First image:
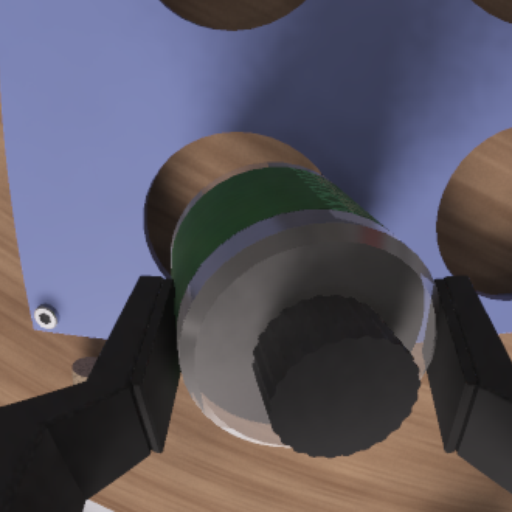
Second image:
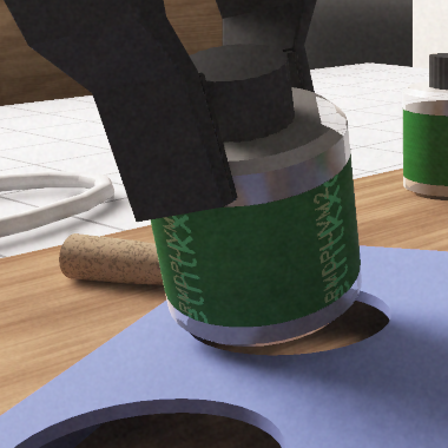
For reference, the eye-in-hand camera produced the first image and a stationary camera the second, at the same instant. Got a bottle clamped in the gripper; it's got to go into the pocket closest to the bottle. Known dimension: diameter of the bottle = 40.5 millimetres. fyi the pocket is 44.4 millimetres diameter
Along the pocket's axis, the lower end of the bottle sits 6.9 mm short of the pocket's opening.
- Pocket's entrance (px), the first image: [240, 229]
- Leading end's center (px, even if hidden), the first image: [267, 252]
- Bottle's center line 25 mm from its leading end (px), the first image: [295, 306]
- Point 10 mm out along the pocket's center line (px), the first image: [234, 246]
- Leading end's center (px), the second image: [267, 295]
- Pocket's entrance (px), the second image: [290, 316]
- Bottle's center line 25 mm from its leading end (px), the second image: [252, 192]
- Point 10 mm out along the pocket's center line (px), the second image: [289, 273]
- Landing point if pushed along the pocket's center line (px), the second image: [268, 325]
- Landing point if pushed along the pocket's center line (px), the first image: [269, 240]

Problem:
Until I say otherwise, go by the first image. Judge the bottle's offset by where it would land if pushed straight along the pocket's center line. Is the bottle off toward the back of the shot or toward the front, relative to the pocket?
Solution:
Toward the back

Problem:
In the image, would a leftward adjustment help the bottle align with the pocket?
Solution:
Yes

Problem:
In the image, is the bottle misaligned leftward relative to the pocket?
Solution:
No

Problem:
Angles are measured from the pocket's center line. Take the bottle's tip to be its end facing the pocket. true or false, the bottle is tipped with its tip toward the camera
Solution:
false

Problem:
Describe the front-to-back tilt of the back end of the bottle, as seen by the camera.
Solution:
Leaning toward the camera

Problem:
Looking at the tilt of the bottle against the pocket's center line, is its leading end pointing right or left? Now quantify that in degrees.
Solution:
14° left

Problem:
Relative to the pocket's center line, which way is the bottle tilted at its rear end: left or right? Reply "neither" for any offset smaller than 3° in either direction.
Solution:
Right

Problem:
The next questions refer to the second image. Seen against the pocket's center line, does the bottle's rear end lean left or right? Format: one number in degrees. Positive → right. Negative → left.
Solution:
-5

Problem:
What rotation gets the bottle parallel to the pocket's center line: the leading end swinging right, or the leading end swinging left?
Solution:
Left

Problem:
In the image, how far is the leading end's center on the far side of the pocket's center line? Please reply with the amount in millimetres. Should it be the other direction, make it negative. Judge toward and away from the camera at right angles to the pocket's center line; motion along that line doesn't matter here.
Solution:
-4.9

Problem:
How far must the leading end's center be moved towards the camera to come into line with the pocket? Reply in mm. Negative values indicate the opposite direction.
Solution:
-4.9

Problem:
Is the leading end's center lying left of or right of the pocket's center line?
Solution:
Left
